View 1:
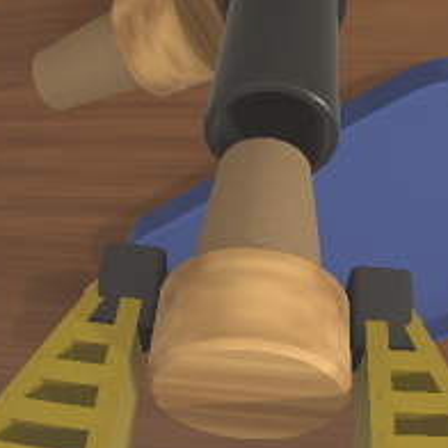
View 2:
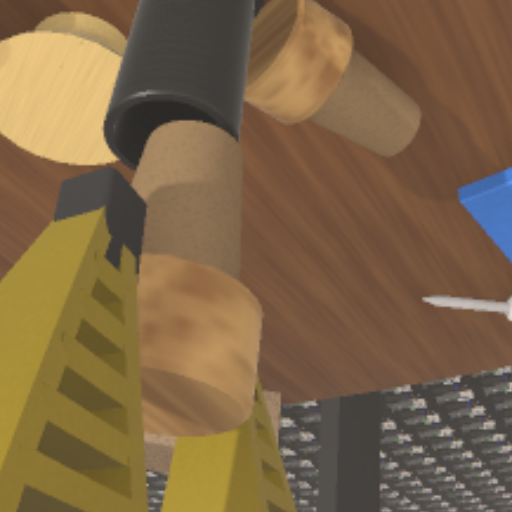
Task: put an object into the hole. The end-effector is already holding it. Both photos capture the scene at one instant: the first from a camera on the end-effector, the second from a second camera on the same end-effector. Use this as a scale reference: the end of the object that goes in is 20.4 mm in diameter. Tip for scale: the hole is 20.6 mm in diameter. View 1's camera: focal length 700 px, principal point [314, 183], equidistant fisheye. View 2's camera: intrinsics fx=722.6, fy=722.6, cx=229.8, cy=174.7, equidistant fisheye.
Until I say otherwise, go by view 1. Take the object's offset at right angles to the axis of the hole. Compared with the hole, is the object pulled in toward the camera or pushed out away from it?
Pushed out
